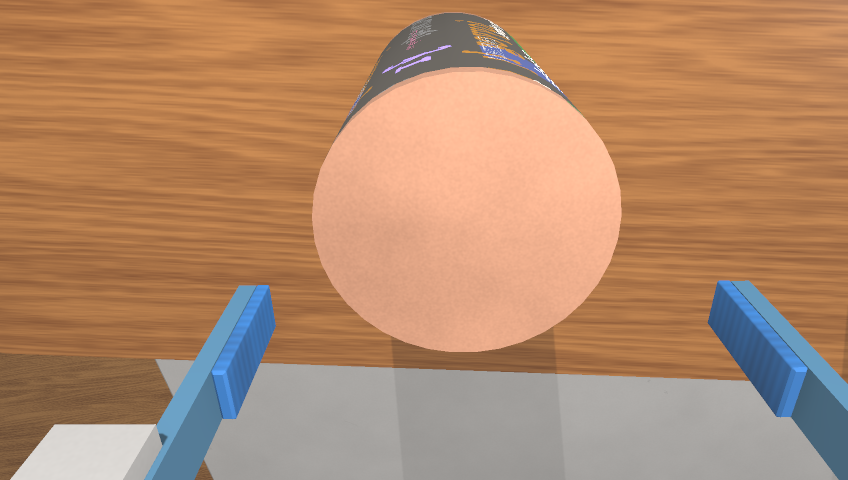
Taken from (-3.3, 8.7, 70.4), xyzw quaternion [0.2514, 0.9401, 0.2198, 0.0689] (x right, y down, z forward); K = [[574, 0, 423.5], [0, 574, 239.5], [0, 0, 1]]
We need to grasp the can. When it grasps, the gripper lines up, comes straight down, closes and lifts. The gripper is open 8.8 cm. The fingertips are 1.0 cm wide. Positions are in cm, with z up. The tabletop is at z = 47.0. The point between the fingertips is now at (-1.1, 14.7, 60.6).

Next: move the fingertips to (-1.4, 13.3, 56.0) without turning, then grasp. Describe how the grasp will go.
It's held firmly, and lifts cleanly.

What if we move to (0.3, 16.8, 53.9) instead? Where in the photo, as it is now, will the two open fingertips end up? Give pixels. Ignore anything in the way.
(329, 257) and (601, 254)

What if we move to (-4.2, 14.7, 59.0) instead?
(408, 204) and (826, 198)
